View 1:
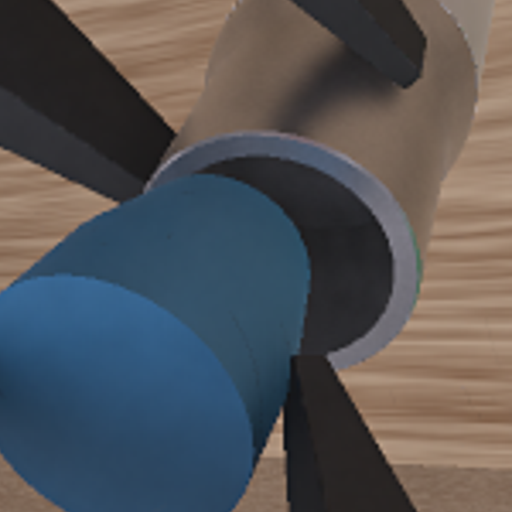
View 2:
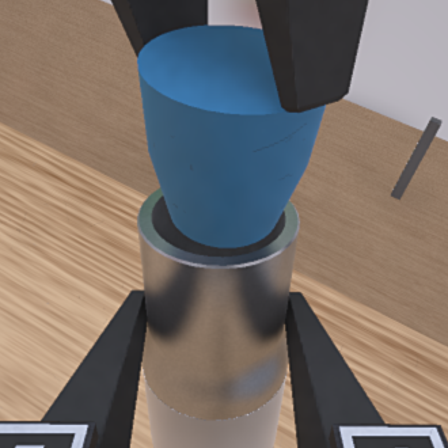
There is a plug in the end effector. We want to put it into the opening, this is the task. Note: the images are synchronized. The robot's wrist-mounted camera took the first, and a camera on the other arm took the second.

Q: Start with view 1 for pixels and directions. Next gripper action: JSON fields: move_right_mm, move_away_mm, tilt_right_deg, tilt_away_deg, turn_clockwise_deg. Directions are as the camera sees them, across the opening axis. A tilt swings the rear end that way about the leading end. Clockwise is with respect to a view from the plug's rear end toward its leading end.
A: {"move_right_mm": 5.8, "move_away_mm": 1.5, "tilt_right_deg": 7, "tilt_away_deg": 1, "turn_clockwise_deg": 0}
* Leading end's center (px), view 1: [219, 258]
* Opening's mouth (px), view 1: [271, 262]
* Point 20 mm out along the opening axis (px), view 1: [230, 366]
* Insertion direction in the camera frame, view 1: [0.29, -0.51, 0.81]
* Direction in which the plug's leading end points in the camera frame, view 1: [0.40, -0.45, 0.80]
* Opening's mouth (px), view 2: [218, 213]
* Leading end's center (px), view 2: [223, 208]
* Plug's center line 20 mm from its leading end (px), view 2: [231, 122]
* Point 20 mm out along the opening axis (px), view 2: [220, 129]
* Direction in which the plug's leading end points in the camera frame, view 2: [-0.07, 0.70, 0.71]
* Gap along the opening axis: 5 mm
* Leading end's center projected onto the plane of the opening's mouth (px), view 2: [223, 230]
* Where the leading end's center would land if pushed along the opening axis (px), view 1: [231, 234]
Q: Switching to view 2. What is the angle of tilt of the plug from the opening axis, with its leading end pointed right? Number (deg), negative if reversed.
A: -2
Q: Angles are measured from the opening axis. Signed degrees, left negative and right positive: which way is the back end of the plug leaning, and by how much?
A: +2°
